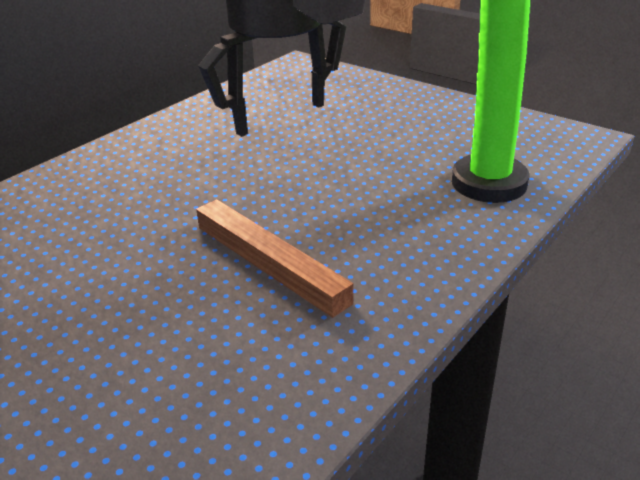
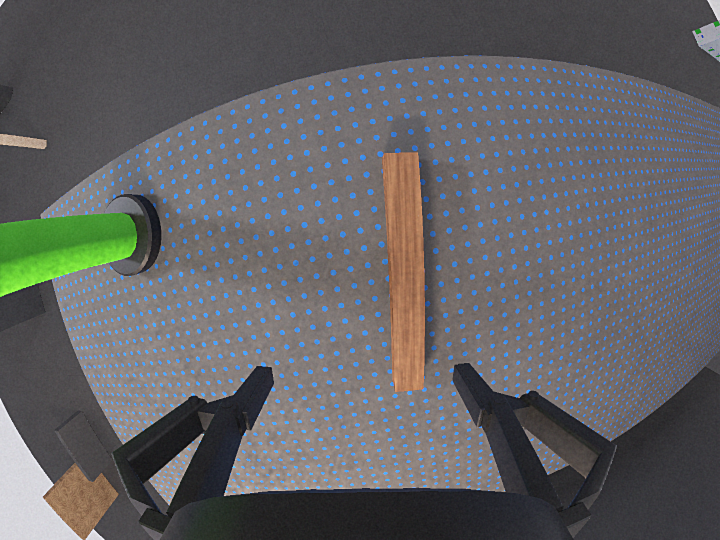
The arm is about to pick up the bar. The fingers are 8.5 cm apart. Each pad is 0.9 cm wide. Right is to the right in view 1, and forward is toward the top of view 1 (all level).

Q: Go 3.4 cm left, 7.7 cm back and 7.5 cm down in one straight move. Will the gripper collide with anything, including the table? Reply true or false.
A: false
